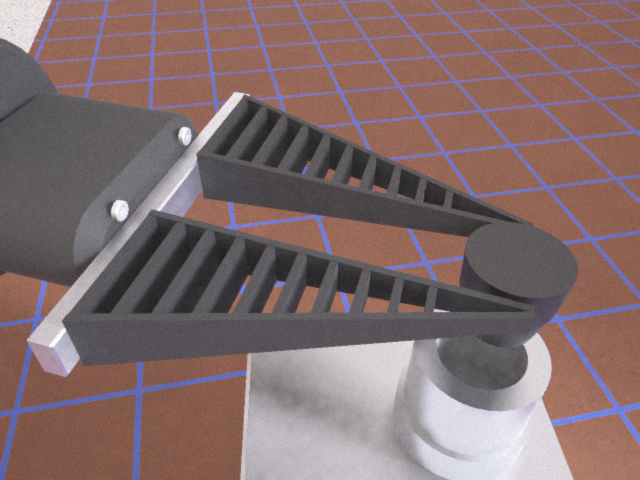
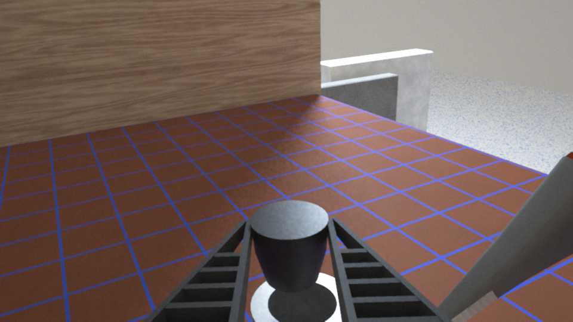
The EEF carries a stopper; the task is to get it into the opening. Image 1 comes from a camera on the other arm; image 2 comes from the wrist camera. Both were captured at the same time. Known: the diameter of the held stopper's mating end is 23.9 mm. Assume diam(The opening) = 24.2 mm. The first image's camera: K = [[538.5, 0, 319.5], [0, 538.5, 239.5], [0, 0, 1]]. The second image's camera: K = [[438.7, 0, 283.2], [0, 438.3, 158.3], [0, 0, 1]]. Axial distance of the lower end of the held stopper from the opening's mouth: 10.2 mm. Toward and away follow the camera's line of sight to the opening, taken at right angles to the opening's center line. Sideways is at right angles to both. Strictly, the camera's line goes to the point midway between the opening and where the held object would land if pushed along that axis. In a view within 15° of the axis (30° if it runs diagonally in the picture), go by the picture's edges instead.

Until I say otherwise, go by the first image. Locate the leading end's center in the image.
[498, 319]
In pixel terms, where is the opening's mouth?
[481, 350]
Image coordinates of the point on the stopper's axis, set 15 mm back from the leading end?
[512, 278]
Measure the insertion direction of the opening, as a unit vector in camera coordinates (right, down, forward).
[-0.01, 0.74, 0.68]
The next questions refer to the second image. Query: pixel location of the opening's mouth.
[302, 302]
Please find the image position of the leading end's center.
[292, 275]
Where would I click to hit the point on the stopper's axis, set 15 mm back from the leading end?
[290, 237]
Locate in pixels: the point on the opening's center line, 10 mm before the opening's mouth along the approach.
[301, 278]
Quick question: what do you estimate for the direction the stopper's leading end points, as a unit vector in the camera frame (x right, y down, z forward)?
[0.05, 0.93, 0.37]
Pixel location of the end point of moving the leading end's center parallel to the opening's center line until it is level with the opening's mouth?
[293, 299]
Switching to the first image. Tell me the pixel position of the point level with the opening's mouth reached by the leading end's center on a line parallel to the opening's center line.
[489, 342]
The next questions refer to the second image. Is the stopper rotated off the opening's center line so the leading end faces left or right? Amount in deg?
1 degree right
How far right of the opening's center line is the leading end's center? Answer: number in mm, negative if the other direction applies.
-3
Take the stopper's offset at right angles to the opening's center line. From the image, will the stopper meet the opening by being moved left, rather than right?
No
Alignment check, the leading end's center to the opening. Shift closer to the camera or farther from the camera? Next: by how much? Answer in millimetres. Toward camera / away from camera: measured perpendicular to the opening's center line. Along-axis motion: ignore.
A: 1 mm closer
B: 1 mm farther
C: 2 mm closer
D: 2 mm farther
C
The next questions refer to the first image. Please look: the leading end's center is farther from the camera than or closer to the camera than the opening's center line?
farther
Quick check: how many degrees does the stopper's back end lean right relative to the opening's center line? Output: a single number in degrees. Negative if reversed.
0
